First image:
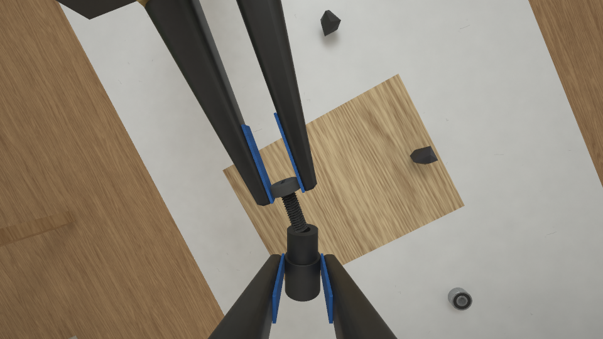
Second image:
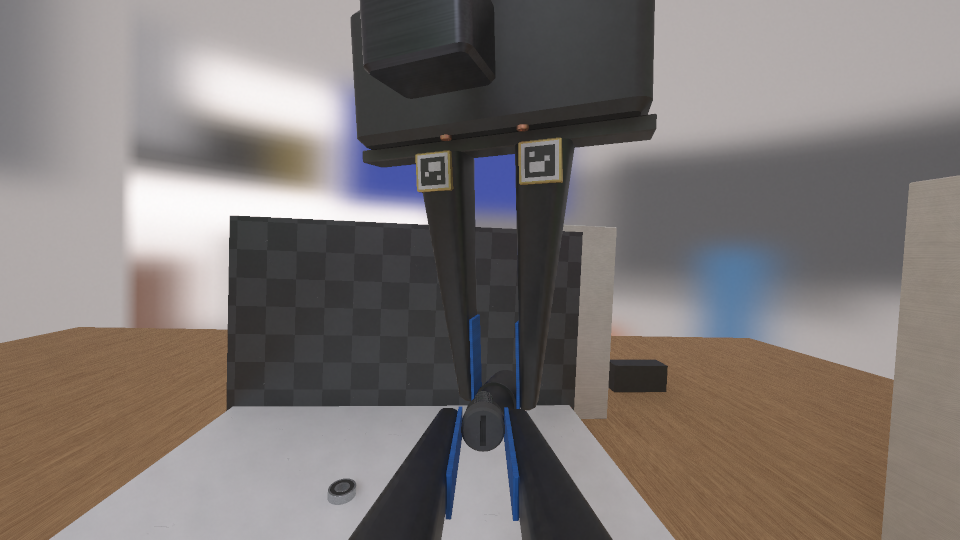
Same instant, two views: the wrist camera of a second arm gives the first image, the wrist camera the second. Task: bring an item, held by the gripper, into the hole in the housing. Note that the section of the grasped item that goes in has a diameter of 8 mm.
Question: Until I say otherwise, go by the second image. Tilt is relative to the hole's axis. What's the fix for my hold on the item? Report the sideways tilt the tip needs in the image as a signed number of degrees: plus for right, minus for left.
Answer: 19°
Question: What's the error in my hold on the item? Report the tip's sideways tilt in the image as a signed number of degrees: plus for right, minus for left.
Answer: -19°
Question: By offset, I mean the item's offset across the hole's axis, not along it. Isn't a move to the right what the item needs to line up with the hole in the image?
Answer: No
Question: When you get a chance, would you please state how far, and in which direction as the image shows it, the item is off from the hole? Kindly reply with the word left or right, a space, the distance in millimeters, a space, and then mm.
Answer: right 1 mm
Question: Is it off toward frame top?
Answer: Yes
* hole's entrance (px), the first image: [302, 229]
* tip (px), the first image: [300, 229]
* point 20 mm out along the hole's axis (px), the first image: [302, 195]
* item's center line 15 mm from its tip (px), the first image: [291, 202]
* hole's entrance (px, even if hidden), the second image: [484, 418]
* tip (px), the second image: [483, 399]
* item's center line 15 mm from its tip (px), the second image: [483, 415]
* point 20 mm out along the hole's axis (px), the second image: [466, 440]
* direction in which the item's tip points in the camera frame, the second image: [0.01, 0.01, 1.00]
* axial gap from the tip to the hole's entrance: 4 mm
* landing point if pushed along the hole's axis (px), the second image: [486, 396]
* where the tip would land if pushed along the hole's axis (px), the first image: [300, 236]
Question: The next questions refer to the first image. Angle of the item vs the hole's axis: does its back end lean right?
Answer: no
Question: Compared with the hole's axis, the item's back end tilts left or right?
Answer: left
